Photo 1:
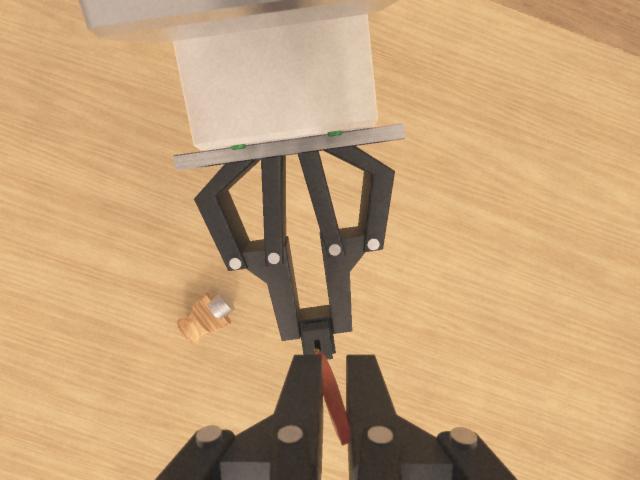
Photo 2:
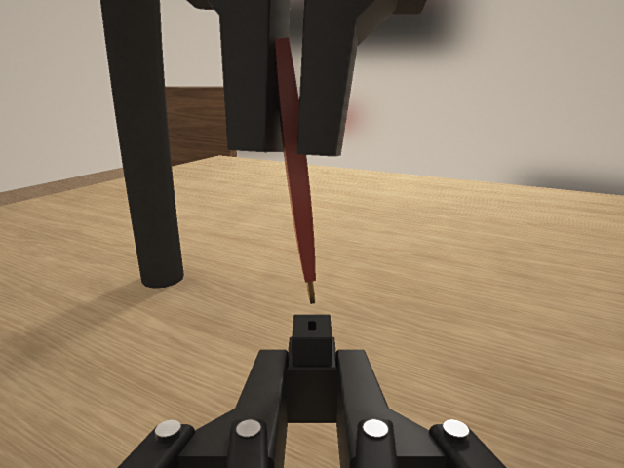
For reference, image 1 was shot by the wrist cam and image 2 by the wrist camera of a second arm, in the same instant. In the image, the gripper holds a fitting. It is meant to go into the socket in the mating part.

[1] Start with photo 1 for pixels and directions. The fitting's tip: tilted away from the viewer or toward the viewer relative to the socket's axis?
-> away
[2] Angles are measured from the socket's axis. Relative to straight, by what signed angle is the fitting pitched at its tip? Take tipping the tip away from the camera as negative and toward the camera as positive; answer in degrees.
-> -8°
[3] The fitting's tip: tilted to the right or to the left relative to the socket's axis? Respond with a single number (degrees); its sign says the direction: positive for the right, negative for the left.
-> -5
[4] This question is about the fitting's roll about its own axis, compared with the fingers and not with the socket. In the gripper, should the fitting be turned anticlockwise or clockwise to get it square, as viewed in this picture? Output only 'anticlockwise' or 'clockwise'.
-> clockwise
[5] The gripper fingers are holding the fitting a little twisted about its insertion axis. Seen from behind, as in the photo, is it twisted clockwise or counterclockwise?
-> Counterclockwise
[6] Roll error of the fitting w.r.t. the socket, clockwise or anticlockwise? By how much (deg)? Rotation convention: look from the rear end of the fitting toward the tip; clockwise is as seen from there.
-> anticlockwise, 9°
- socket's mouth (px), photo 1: (317, 345)
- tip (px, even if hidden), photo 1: (317, 353)
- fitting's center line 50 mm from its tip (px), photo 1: (336, 408)
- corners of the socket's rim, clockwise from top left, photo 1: (314, 340), (319, 339), (321, 350), (315, 351)
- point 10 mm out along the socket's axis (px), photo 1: (317, 356)
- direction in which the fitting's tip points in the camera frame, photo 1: [-0.10, 0.00, 1.00]
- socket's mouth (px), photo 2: (311, 325)
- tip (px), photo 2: (311, 300)
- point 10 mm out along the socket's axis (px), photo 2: (311, 291)
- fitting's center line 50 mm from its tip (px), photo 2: (289, 108)
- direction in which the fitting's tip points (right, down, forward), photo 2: [0.10, 0.91, 0.40]
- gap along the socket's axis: 7.5 mm
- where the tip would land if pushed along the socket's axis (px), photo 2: (311, 325)
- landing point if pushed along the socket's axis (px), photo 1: (317, 345)
